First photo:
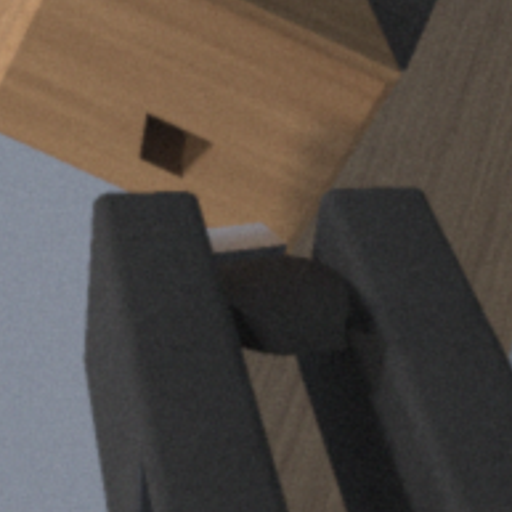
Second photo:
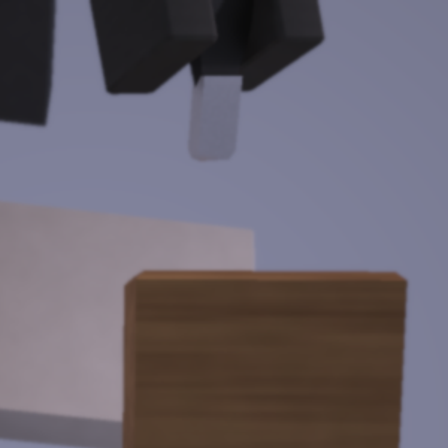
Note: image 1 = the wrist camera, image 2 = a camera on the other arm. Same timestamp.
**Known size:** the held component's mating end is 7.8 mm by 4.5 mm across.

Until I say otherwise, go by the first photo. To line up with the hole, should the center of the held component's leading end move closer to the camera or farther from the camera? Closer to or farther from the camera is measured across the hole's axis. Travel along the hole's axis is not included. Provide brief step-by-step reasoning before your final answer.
The first photo: tip at (222, 246), hole at (172, 149)
The second photo: tip at (207, 159), hole at (235, 276)
Let g be the gap along the axis, d the offset away from the first photo's camera, and s the offset to the right in the first photo
s ≈ 4.1 mm
In the first photo it looks 10.1 mm out along the axis: 0.39 g + 0.92 d - 0.03 s = 10.1
In the second photo it looks 18.9 mm out along the axis: 1.0 g - 0.04 d + 0.03 s = 18.9
Solving: g = 18.9 mm, d = 3.1 mm
Answer: Closer
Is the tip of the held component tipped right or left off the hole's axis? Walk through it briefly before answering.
Tip at (222, 246)
30 mm back along its center line: (289, 316)
If it were straight, that would be at (243, 410)
The difference has a component of 55.1 px right
At about 12.45 px/mm, that's 55.1 / 12.45 = 4.4 mm
Its back end leans asin(4.4 / 30) = 8° that way, so its tip points left
Answer: Left
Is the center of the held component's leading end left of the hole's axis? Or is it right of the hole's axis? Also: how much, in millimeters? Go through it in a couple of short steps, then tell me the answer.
Tip at (222, 246), hole at (172, 149)
Gap along the axis ≈ 18.9 mm
Pushed straight in, it lands at (212, 170)
Its miss has a component of 37.7 px right
Scale that way ≈ 9.13 px/mm
Offset = 37.7 / 9.13 = 4.1 mm
Answer: Right, 4.1 mm
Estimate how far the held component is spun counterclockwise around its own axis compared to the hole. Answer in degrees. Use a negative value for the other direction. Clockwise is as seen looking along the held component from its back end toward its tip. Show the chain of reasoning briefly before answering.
Across its tip, its midline runs from (192, 250) to (252, 243)
Matched to the hole, that would run from (194, 234) to (249, 259)
So it's rolled about 32° counterclockwise
Answer: 32
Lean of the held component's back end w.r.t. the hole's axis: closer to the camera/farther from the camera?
Closer
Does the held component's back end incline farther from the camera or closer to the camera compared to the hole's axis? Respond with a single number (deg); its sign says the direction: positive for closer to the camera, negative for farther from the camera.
15
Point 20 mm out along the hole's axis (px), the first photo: (178, 228)
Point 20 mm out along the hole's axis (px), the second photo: (238, 152)
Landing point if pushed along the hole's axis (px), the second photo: (205, 276)
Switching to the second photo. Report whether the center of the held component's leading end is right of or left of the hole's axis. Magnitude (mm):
Left, 5.1 mm
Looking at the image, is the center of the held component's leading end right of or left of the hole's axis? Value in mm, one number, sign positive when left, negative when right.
5.1
